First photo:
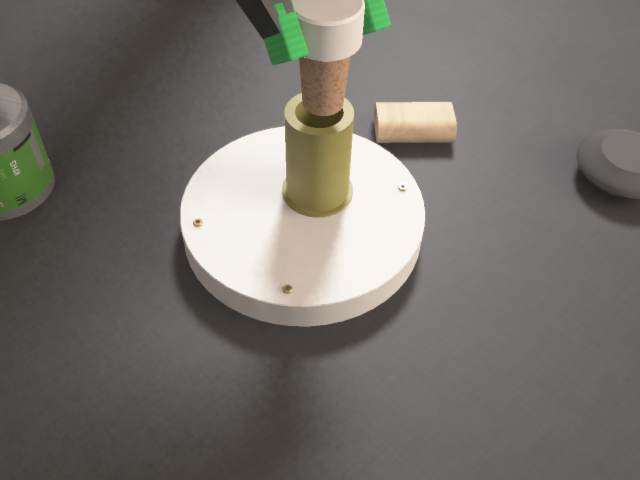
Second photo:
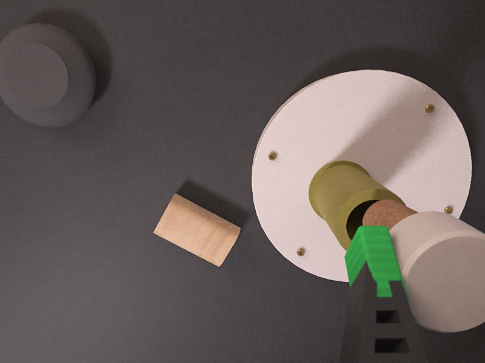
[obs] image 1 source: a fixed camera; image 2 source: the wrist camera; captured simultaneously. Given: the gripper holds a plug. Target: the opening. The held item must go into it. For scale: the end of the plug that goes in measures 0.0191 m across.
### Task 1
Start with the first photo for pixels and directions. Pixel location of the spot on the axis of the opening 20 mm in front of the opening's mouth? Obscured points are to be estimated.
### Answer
[320, 71]

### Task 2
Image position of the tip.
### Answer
[323, 102]

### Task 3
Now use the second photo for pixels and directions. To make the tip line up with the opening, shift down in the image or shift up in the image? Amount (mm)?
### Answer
down, 5 mm

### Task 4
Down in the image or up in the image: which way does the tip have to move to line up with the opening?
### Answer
down

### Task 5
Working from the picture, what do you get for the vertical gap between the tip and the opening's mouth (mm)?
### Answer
9 mm

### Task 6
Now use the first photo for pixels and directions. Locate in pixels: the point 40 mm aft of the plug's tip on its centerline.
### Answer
[326, 12]

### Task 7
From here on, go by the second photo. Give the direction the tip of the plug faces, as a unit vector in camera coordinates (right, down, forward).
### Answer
[0.00, -0.23, 0.97]

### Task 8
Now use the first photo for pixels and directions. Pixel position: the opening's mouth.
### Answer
[319, 112]

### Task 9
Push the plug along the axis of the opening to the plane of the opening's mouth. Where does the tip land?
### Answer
[322, 119]

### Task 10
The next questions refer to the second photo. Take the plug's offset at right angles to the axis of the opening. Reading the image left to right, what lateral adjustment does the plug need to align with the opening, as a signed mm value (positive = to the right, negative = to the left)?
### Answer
-1 mm

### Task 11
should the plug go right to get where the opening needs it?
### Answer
no

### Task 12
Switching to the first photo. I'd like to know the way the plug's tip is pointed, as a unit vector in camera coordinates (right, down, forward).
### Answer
[-0.03, 0.64, 0.76]

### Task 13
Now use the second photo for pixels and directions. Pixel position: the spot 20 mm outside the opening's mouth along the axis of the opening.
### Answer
[393, 246]

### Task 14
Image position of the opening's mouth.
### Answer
[372, 224]

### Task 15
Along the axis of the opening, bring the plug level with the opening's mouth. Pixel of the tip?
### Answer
[376, 213]

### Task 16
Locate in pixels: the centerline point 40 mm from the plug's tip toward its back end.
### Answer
[447, 276]

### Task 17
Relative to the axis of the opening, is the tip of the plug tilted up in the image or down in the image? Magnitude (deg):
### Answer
down, 1°

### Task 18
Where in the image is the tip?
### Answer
[385, 221]
